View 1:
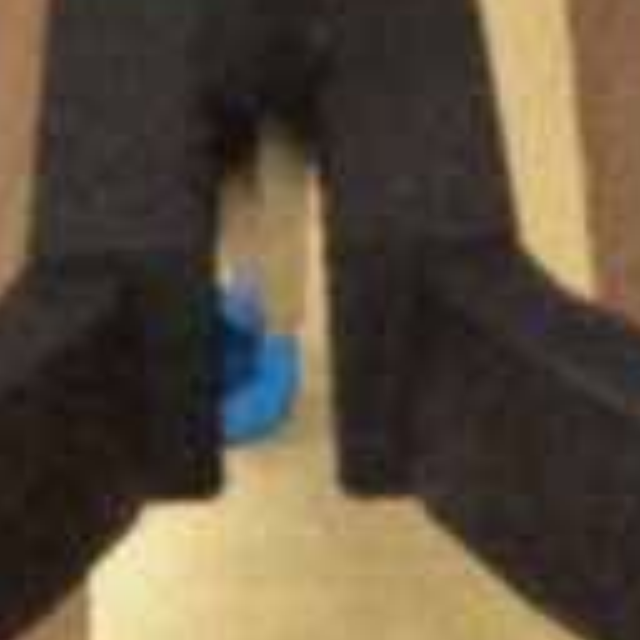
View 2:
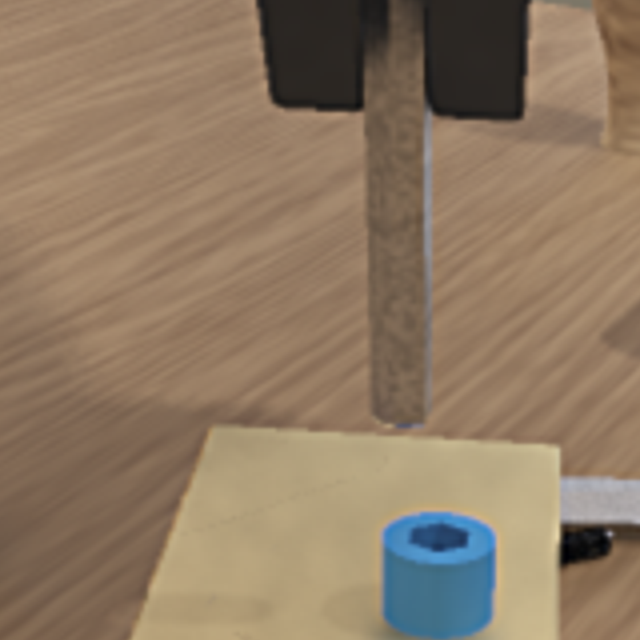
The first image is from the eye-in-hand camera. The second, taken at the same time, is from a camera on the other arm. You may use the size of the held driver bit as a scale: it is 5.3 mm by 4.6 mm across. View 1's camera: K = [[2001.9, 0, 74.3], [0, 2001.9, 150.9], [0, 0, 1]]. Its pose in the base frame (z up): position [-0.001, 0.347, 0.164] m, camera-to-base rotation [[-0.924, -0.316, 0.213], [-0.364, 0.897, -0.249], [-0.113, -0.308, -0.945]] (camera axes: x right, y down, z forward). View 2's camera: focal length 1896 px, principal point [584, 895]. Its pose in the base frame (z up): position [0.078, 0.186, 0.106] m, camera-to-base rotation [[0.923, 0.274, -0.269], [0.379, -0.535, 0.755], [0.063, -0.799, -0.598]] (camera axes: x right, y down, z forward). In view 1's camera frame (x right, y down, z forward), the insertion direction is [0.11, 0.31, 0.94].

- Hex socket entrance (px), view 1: [225, 357]
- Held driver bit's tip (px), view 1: [270, 302]
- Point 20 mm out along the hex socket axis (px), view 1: [211, 285]
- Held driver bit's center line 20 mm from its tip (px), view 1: [268, 207]
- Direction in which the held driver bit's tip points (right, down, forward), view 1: [0.10, 0.32, 0.94]
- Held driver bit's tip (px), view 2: [401, 417]
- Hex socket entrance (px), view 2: [439, 537]
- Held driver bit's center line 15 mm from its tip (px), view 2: [399, 236]
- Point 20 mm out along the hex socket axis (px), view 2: [443, 311]
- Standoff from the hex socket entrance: 11.1 mm
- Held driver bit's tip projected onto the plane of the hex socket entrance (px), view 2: [400, 540]
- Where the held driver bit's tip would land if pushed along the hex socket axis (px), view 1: [273, 341]
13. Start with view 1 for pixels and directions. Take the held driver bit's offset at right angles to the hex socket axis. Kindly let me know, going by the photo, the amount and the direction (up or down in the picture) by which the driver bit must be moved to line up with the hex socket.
Down, 1.0 mm
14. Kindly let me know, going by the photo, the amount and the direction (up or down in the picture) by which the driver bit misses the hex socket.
Up, 1.0 mm
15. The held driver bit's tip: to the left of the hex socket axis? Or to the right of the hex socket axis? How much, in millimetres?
3.3 mm right
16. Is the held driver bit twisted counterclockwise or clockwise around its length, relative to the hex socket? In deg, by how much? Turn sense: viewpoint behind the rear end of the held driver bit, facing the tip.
7° clockwise
